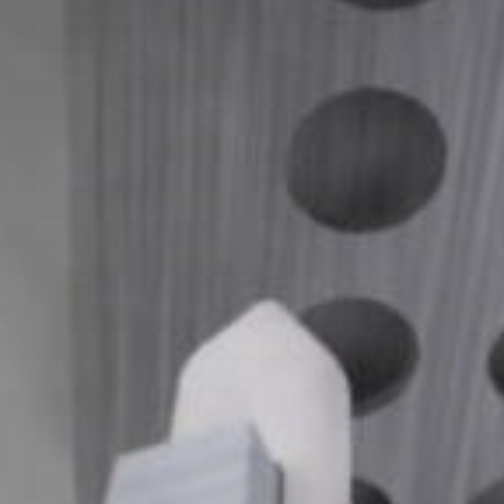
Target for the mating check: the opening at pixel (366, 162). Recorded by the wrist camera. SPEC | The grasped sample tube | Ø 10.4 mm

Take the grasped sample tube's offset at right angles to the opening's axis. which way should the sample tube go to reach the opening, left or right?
right
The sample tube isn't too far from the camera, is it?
Yes, it is.
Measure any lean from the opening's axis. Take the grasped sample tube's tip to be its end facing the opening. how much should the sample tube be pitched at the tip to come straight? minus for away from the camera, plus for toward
+4°
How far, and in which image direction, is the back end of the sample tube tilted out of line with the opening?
7° to the left
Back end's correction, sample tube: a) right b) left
a
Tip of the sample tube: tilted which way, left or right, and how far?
7° to the right
